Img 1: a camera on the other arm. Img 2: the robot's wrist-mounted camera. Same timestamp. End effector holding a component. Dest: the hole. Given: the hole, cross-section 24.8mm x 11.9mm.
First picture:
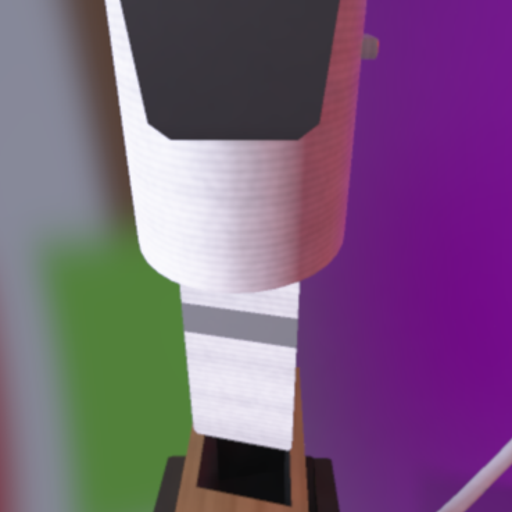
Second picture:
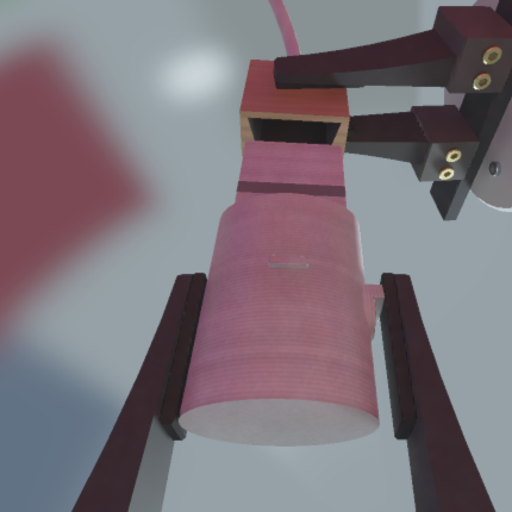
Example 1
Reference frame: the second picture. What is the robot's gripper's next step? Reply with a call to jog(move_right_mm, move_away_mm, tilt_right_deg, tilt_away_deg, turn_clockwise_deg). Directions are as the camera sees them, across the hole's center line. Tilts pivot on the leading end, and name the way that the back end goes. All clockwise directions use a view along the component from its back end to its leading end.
jog(-0.1, 0.0, 0, 0, 0)
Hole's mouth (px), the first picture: (247, 430)
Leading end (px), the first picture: (246, 383)
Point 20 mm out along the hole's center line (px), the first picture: (244, 309)
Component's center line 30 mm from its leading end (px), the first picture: (242, 149)
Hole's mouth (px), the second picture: (293, 137)
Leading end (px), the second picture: (293, 158)
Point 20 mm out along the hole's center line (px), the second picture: (291, 190)
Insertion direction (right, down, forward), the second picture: [-0.01, -0.67, 0.74]
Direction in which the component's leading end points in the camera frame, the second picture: [-0.01, -0.67, 0.74]
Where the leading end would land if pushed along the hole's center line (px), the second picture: (294, 137)
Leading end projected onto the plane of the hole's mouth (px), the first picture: (247, 431)
